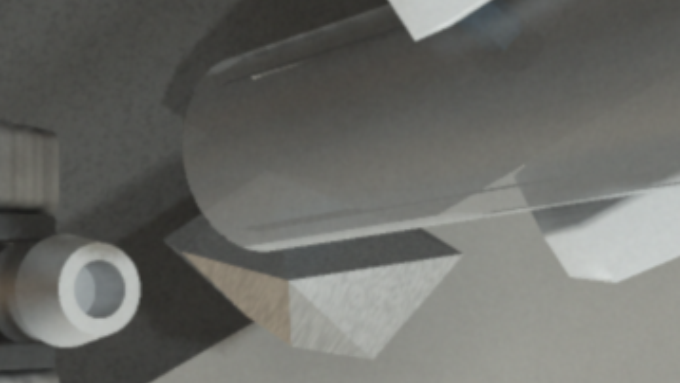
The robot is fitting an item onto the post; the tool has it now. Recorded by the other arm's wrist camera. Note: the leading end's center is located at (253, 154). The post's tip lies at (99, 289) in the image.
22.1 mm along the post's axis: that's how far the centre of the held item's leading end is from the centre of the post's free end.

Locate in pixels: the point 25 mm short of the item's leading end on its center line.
(619, 64)
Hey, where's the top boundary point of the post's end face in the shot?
(94, 243)
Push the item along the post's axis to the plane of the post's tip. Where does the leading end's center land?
(87, 186)
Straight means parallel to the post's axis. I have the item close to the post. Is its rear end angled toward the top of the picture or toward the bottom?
Top
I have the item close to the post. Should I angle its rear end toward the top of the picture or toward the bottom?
Bottom
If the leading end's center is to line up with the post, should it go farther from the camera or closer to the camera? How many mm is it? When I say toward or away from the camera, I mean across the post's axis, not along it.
Farther, 0.1 mm
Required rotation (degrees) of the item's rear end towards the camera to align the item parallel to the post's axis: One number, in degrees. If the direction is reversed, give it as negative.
+8
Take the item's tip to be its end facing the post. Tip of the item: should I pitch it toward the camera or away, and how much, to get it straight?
Away, 8°
